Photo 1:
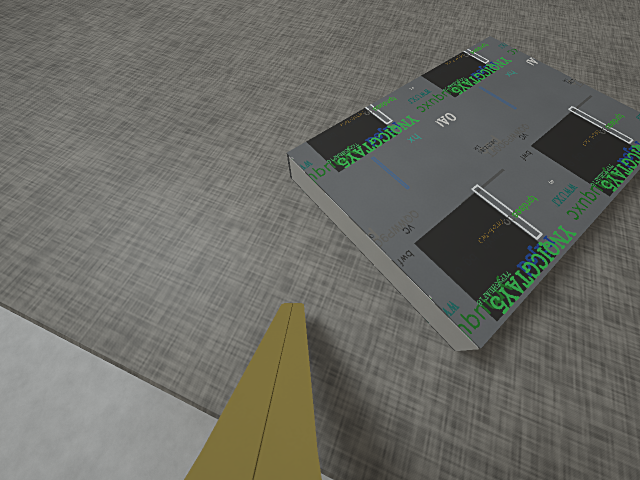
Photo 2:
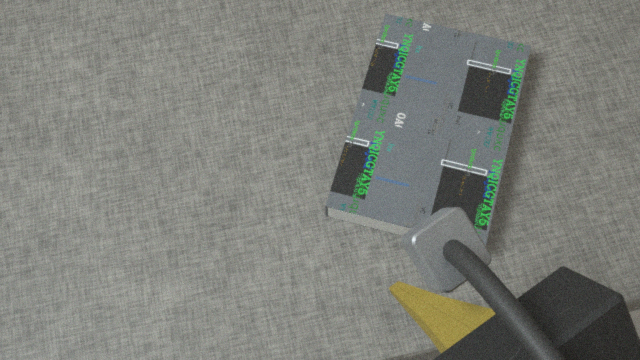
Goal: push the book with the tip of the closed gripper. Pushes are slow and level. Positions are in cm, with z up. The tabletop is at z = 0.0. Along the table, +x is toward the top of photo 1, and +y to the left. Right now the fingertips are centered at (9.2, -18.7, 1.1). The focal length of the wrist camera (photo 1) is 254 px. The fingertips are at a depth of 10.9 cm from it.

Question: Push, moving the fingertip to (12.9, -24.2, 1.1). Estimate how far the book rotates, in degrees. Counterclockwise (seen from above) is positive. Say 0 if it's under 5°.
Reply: 0

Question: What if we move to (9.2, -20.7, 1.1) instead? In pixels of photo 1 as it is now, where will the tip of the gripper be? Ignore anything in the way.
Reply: (340, 306)
